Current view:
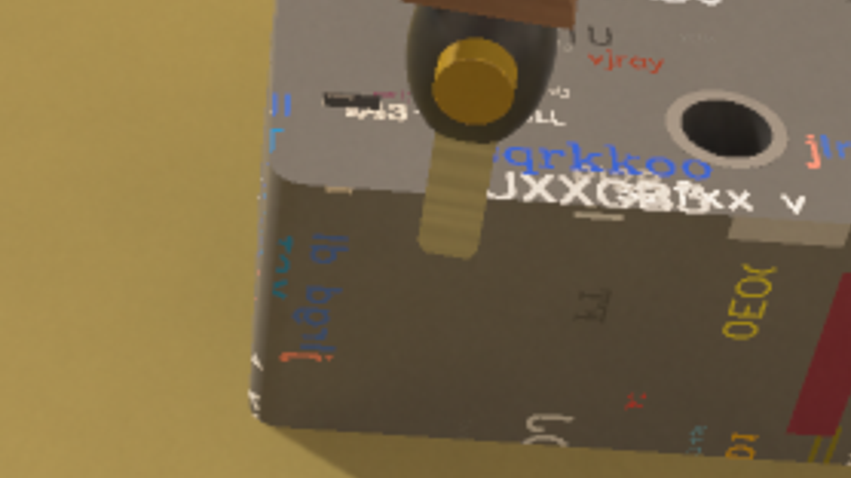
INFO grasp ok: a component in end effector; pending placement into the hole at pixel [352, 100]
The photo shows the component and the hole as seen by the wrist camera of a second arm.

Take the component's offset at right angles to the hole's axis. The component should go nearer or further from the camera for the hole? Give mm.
Further, 21.1 mm.

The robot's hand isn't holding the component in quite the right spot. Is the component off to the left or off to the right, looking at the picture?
It's off to the right.

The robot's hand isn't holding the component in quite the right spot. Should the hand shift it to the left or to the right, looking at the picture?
It should shift it to the left.

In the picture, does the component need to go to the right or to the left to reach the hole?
It needs to go to the left.

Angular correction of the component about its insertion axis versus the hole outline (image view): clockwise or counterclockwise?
counterclockwise

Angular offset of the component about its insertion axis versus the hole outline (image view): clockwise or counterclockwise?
clockwise

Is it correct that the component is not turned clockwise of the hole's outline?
No
